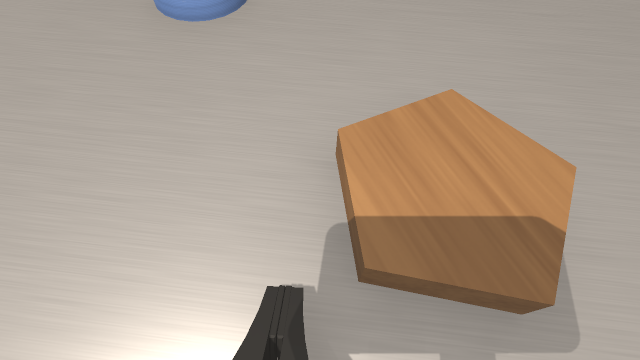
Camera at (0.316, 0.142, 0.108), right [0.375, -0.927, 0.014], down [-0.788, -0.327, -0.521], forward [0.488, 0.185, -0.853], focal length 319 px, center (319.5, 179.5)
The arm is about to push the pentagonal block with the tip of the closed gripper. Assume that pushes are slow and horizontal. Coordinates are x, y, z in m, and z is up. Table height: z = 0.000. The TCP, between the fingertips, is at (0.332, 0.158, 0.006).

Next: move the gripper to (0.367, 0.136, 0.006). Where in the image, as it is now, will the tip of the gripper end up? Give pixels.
(384, 223)

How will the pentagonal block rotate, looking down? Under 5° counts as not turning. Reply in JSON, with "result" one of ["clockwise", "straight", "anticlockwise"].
{"result": "straight"}
